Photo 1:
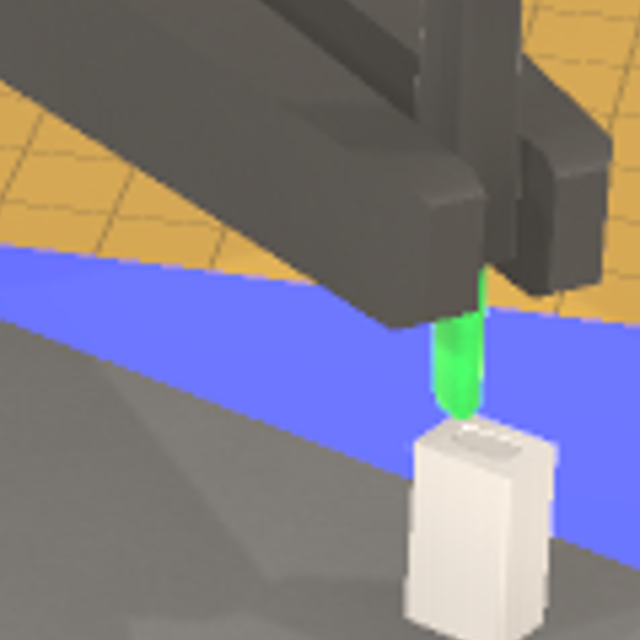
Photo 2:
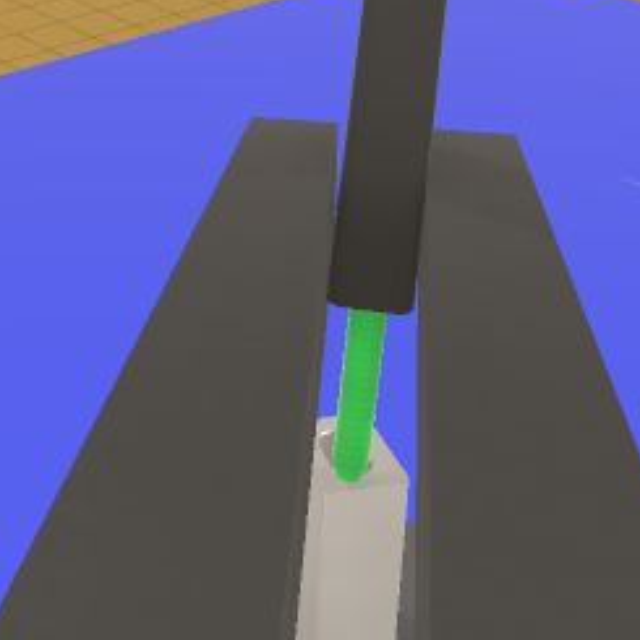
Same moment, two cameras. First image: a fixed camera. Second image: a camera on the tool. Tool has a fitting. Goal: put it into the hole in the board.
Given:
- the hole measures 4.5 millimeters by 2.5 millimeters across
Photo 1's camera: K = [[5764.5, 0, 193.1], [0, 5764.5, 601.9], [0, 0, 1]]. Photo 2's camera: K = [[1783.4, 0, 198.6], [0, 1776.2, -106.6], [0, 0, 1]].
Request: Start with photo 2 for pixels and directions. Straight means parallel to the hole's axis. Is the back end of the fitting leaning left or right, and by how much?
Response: Right, 2°

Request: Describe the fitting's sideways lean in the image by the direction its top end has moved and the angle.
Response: Right, 2°

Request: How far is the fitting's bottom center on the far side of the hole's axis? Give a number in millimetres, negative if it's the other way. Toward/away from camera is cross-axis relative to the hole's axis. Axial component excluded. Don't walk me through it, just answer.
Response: -3.2

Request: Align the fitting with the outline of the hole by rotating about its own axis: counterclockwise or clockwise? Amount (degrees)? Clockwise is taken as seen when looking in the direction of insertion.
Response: 24° counterclockwise

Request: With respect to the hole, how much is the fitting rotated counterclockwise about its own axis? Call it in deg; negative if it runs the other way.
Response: -24

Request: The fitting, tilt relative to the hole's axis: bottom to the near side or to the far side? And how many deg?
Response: 1° to the near side
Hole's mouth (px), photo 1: (486, 443)
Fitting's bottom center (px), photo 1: (456, 407)
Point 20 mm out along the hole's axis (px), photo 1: (505, 160)
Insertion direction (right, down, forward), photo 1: [-0.03, 0.85, 0.53]
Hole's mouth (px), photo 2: (345, 451)
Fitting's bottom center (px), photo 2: (349, 467)
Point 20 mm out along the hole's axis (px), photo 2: (366, 150)
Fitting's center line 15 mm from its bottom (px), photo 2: (376, 236)
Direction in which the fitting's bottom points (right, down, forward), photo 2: [-0.08, 0.96, 0.27]
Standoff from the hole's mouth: 1.1 mm
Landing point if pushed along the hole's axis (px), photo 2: (348, 483)
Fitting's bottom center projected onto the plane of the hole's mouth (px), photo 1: (455, 422)
